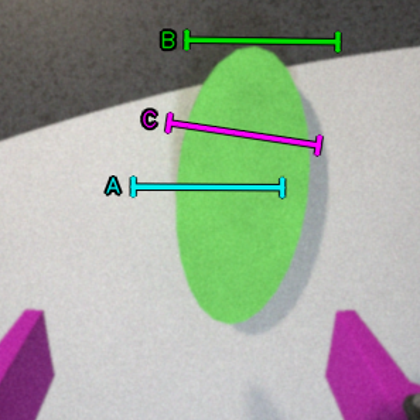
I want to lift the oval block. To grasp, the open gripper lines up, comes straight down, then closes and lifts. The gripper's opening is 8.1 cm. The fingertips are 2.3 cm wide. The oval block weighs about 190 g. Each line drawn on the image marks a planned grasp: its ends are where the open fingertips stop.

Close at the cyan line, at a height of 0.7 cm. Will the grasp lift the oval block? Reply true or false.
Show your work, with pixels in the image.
Open fingertips: (133, 186) and (282, 187)
Way in: a finger hits the oval block at (303, 175).
Answer: false
